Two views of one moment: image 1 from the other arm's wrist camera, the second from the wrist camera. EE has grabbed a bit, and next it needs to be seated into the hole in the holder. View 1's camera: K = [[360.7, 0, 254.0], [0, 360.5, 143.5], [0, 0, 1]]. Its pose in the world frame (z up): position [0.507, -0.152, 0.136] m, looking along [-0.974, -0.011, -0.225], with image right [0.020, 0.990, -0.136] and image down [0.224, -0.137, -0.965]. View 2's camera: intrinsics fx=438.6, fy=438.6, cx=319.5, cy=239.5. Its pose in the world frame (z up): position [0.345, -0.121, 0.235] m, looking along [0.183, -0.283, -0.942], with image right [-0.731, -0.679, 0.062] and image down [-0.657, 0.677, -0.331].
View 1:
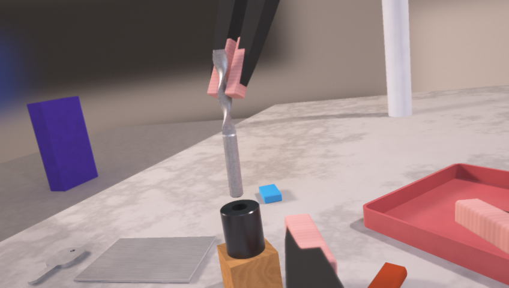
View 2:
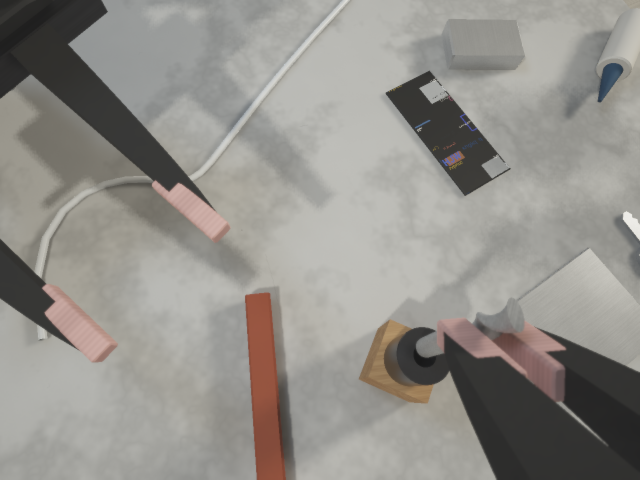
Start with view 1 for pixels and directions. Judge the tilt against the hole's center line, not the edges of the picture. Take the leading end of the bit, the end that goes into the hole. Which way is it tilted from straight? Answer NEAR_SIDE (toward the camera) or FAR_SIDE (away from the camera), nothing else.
FAR_SIDE

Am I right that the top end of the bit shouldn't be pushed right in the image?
Yes

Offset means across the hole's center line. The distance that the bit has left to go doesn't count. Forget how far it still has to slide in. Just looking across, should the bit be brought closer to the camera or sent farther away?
farther away
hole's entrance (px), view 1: (239, 207)
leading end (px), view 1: (236, 195)
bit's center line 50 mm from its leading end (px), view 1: (225, 105)
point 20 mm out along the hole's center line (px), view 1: (234, 173)
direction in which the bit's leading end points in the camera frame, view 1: [0.10, 0.96, 0.25]
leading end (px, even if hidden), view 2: (425, 347)
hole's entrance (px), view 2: (424, 355)
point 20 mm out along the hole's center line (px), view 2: (440, 350)
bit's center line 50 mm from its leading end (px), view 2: (470, 331)
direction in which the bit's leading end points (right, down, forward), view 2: [-0.02, 0.32, 0.95]
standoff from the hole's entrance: 8 mm
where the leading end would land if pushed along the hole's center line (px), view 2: (419, 349)
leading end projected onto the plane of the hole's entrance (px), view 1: (238, 209)
